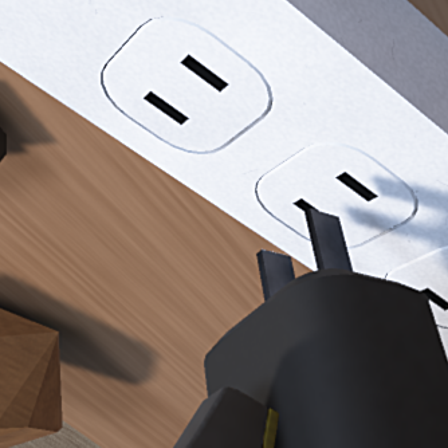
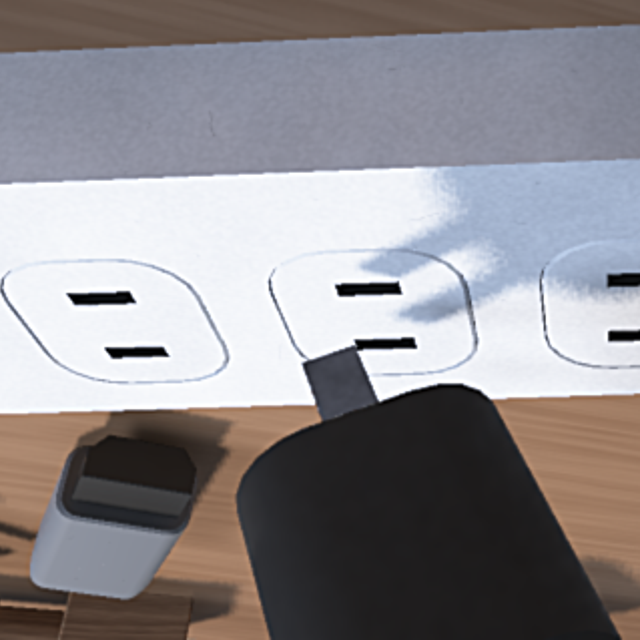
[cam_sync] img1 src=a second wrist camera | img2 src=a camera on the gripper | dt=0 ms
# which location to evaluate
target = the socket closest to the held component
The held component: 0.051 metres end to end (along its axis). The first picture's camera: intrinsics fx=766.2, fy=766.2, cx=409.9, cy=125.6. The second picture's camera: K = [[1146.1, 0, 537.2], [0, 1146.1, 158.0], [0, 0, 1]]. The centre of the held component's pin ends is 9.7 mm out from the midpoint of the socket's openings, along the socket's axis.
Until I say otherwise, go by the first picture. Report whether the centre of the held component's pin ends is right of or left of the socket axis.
left
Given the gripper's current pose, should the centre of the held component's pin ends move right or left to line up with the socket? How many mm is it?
right, 4.0 mm
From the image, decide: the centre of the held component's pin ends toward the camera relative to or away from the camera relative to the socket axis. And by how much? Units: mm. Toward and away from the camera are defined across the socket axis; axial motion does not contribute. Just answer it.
toward, 0.9 mm
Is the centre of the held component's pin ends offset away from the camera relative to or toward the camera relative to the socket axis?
toward
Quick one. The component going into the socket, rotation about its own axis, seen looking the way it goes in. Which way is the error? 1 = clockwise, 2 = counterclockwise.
1
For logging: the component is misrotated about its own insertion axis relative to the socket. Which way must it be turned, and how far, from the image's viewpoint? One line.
counterclockwise 3 degrees
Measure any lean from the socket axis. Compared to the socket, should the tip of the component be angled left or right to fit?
Right.
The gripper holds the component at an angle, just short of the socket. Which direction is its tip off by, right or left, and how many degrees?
Left, 28 degrees
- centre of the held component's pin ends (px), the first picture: [296, 233]
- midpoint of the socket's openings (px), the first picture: [334, 200]
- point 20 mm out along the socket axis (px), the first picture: [300, 296]
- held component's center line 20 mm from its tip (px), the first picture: [321, 344]
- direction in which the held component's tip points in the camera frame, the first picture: [-0.27, -0.76, 0.60]
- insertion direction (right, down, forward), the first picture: [0.20, -0.70, 0.68]
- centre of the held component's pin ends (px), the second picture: [337, 394]
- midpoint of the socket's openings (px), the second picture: [377, 317]
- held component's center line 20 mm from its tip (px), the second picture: [388, 523]
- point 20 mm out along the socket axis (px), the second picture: [362, 473]
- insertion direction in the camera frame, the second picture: [0.00, -0.77, 0.63]
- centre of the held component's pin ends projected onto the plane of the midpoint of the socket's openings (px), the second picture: [346, 322]
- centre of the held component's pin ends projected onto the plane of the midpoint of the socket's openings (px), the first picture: [314, 189]
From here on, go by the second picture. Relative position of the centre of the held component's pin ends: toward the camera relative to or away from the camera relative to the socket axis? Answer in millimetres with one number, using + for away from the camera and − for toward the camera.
1.8
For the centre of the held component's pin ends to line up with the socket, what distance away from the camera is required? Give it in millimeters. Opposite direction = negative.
-1.8
